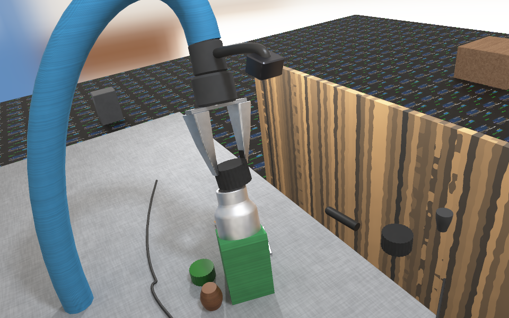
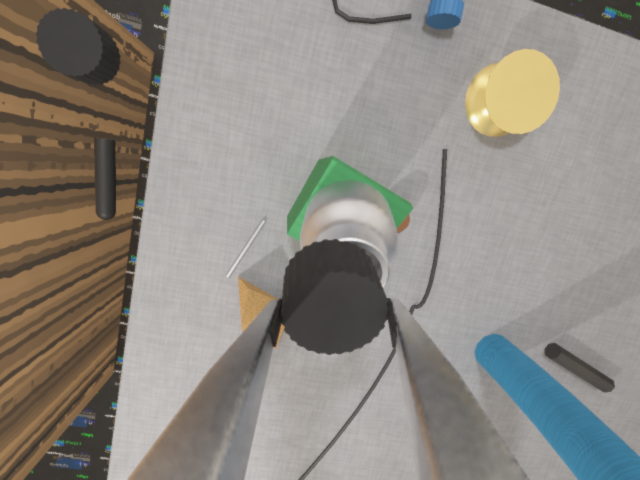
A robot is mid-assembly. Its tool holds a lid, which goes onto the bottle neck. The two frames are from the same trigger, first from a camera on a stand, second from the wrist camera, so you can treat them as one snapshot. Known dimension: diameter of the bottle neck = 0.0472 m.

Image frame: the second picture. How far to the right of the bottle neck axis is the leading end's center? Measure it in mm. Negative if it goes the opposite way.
-10.8
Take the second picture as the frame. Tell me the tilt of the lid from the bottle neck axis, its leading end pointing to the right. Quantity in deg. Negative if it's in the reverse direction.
-7
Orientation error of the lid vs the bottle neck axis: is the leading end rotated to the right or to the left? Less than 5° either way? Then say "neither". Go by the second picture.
Left
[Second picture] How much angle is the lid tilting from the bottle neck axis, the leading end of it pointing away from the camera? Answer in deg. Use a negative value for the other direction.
1
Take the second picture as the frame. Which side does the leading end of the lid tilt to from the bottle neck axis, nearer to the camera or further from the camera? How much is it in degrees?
1° further
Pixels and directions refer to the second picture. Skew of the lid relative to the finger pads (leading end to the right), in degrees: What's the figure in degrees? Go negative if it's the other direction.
-7
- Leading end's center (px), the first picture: (235, 182)
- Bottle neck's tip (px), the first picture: (230, 188)
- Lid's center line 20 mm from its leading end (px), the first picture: (231, 170)
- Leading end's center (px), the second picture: (330, 279)
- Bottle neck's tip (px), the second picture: (348, 274)
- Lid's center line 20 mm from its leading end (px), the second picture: (333, 302)
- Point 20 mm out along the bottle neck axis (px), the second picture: (349, 296)
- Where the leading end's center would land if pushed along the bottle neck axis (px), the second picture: (330, 274)
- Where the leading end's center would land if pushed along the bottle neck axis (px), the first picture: (235, 185)
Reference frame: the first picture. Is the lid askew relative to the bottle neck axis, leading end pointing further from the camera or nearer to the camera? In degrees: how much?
5° further
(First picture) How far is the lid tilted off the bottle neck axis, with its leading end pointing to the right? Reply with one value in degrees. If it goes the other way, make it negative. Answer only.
5
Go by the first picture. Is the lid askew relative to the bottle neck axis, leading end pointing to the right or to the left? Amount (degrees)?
5° right
